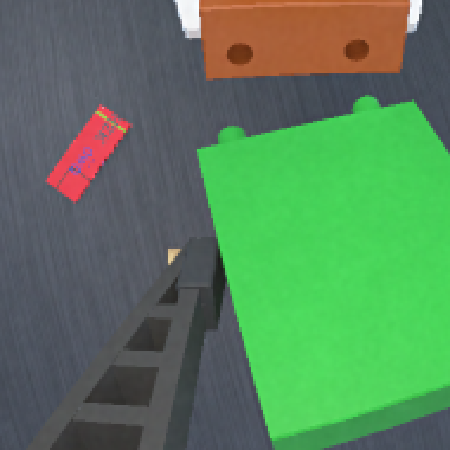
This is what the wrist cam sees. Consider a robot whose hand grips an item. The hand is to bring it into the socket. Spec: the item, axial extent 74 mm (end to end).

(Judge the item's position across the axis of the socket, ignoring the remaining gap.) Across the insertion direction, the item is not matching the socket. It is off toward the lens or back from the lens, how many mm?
Toward the lens, 1.4 mm.
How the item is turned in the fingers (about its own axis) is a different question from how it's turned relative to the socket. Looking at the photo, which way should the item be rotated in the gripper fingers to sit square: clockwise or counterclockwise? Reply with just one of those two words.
clockwise
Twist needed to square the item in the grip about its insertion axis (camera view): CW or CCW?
CW
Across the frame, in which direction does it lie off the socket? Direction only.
left
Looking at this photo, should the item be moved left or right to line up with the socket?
It should be moved right.
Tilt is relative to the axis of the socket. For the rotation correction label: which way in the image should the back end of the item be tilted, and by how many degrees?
Left, 11°
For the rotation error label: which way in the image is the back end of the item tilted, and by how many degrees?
Right, 11°
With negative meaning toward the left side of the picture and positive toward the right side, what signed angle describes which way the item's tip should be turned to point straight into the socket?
+11°
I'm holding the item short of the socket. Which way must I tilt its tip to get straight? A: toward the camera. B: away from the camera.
B
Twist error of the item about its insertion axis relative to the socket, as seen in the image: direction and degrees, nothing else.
counterclockwise 4°
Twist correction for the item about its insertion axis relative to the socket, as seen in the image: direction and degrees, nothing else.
clockwise 4°
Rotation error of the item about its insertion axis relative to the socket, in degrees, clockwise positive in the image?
-4
